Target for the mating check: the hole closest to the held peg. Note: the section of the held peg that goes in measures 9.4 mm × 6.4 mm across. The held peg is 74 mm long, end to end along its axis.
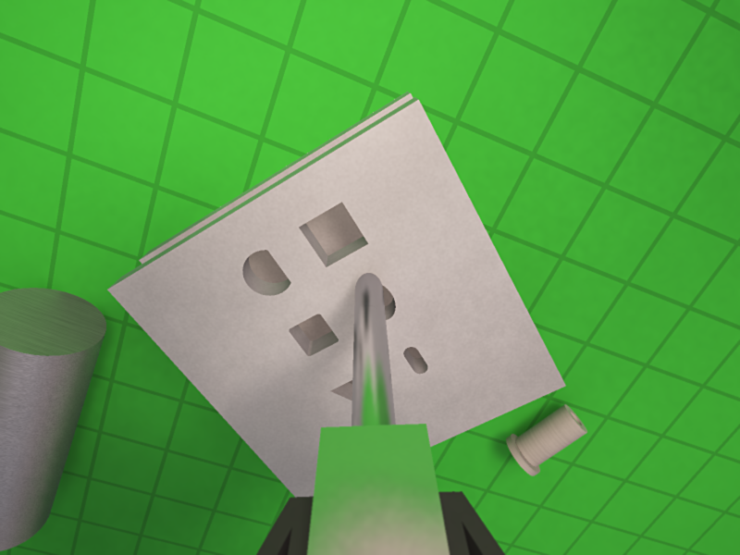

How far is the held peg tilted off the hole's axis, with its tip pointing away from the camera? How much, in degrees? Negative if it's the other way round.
0

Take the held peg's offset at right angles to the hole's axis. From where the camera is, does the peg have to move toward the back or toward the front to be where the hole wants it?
back

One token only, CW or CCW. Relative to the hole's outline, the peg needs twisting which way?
CCW

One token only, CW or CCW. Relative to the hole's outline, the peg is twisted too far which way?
CW

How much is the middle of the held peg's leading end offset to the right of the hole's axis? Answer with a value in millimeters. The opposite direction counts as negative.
-1.8

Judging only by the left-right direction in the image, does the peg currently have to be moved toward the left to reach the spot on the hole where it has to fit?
No
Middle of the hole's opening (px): (377, 301)
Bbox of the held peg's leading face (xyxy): [357, 274, 380, 306]
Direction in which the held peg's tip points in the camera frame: [-0.02, -0.41, 0.91]
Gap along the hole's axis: 1.1 mm
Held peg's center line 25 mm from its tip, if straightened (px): (371, 351)
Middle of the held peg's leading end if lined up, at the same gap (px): (377, 304)
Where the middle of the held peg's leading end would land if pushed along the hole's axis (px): (368, 288)
